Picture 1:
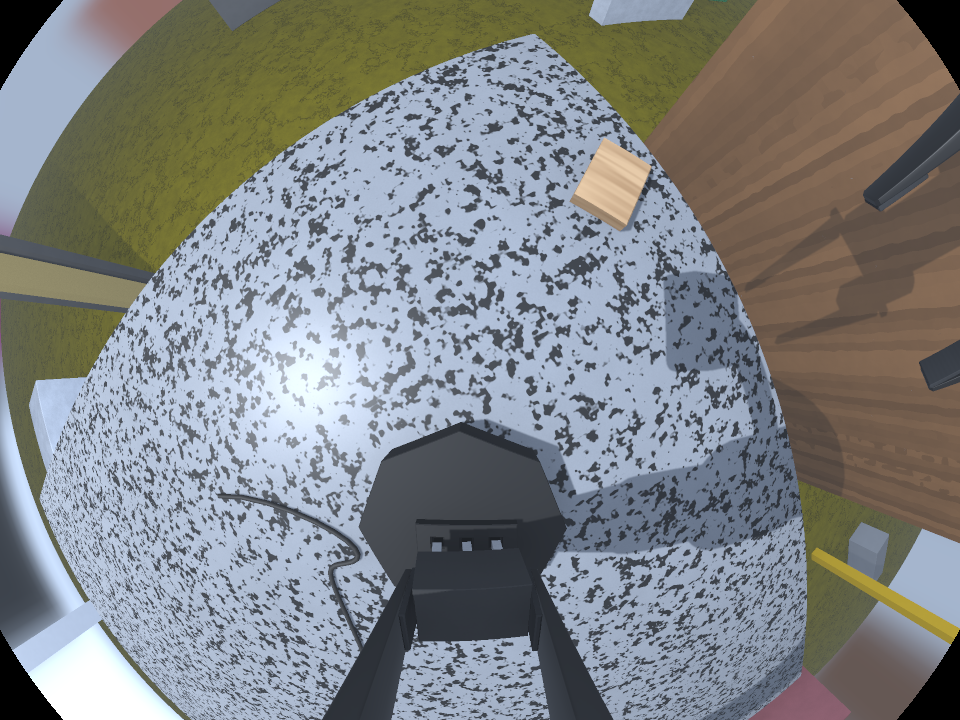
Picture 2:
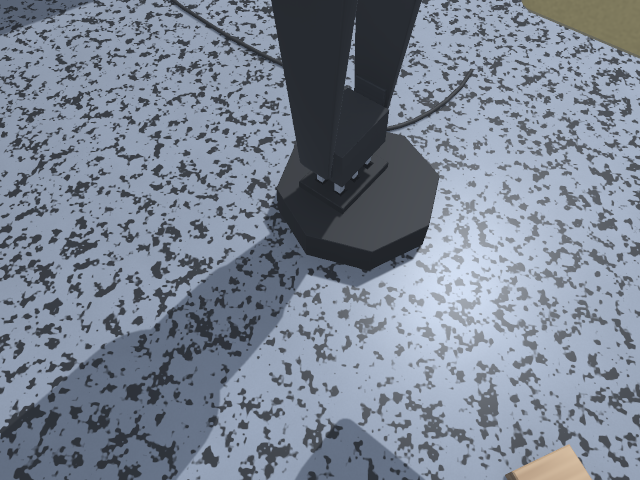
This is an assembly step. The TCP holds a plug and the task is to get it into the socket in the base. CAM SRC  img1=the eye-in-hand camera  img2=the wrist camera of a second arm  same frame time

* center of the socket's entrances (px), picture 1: [466, 555]
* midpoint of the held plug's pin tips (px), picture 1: [466, 557]
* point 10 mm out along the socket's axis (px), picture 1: [466, 568]
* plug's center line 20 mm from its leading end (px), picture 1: [469, 585]
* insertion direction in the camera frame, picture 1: [-0.01, -0.01, 1.00]
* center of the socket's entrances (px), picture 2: [344, 171]
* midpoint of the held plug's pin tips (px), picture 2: [344, 169]
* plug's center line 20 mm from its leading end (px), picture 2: [344, 145]
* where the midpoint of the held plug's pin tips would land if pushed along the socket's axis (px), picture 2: [344, 171]
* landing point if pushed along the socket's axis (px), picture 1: [466, 555]
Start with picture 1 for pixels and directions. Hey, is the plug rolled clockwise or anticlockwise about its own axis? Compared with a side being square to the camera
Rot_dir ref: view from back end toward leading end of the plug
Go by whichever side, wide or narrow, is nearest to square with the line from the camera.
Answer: clockwise
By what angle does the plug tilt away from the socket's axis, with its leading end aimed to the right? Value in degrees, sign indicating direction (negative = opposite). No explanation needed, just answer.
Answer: -4
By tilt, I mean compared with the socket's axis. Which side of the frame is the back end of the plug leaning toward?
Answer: Right
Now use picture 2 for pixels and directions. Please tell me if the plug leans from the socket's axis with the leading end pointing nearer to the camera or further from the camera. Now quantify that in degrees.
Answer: 4° further
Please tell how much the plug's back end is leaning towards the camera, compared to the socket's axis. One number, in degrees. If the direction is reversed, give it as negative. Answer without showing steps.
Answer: 4
